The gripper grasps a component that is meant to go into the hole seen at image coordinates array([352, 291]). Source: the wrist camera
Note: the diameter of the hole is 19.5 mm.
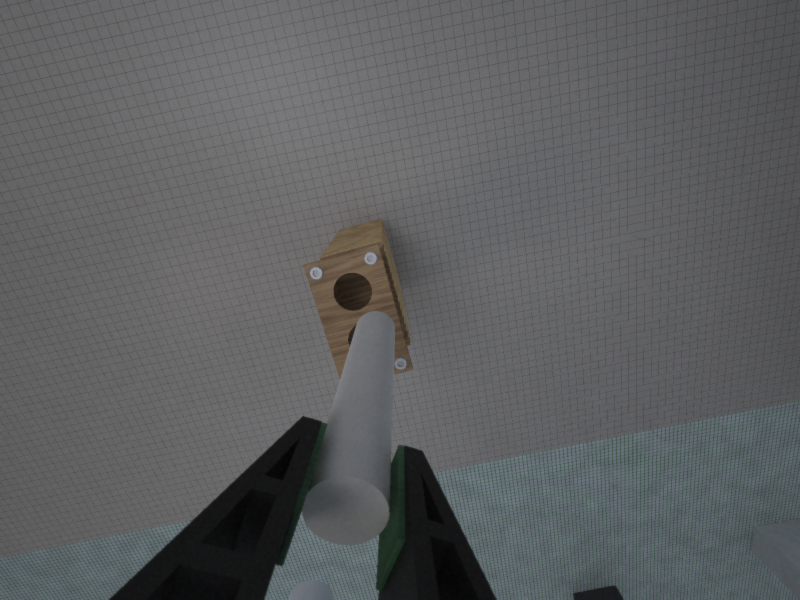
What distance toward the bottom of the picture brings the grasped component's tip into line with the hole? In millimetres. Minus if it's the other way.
-10.5
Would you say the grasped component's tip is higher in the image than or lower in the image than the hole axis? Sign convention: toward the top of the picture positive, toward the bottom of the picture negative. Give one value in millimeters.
-10.5
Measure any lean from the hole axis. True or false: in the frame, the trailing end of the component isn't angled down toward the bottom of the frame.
False
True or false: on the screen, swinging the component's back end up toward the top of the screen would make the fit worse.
False
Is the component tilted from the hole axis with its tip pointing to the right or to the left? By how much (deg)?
right, 1°
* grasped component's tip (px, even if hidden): [375, 328]
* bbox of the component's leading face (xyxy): [358, 312, 393, 344]
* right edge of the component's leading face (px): [393, 328]
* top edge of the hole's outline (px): [352, 272]
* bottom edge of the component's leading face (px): [376, 344]
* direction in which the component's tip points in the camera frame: [0.00, -0.30, 0.95]
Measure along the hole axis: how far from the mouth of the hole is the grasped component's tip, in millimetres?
Can't tell exactly when looking along the axis: probably 19 to 39 mm. A side view would settle it.
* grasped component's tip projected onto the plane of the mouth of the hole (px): [378, 312]
